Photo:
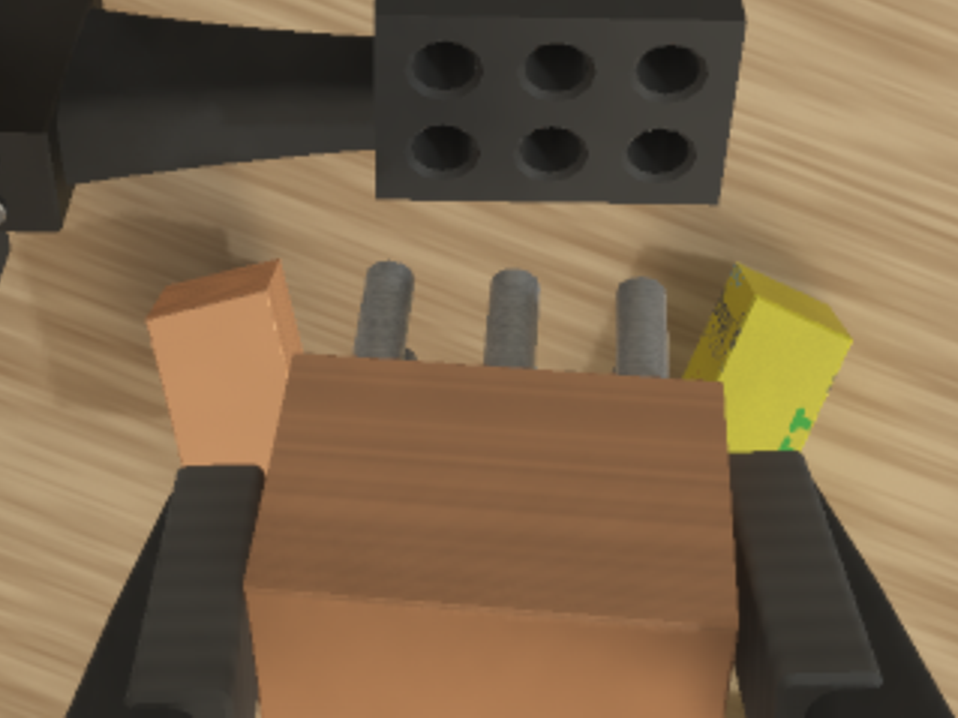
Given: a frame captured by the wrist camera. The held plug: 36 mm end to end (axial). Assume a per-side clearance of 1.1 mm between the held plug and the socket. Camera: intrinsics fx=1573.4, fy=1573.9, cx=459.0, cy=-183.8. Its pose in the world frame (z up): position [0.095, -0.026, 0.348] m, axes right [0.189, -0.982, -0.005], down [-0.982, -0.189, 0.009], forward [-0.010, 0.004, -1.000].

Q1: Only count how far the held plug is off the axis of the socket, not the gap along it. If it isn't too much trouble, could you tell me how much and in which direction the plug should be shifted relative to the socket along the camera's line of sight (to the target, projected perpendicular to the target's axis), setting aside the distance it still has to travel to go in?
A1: 5.3 mm toward the camera
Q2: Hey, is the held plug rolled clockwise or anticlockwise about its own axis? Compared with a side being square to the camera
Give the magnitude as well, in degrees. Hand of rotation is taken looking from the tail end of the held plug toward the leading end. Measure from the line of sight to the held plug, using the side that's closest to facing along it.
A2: Anticlockwise, 2 deg
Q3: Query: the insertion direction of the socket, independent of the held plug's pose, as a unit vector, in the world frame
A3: [0.52, 0.10, -0.85]
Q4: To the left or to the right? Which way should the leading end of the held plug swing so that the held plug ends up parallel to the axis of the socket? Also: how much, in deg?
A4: Left, 5 deg
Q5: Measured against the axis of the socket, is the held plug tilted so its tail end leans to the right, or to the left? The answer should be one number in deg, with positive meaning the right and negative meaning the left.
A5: -5
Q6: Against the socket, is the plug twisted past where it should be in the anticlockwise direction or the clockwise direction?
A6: anticlockwise
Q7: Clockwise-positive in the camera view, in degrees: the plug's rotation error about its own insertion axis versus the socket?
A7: -2°
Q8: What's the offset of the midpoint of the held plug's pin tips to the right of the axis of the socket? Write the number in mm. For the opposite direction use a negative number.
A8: -5.2
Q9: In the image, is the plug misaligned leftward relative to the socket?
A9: Yes
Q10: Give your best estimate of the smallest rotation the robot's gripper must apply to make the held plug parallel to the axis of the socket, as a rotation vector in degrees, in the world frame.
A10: [4, 1, 3]
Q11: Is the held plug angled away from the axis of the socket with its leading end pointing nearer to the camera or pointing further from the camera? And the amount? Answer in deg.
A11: 0 deg
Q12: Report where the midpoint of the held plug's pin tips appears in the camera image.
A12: [514, 327]
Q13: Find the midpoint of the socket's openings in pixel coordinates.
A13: [553, 114]
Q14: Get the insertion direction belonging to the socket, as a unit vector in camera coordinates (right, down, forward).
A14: [0.00, -0.54, 0.84]
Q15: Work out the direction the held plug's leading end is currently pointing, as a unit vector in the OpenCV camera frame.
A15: [0.09, -0.54, 0.84]
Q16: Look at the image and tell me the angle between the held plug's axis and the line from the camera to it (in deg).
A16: 51 deg
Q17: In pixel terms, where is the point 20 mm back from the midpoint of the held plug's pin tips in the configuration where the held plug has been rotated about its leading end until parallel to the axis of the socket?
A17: [521, 513]
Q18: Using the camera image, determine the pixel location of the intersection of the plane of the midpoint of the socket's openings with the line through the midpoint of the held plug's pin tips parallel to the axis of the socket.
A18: [507, 151]
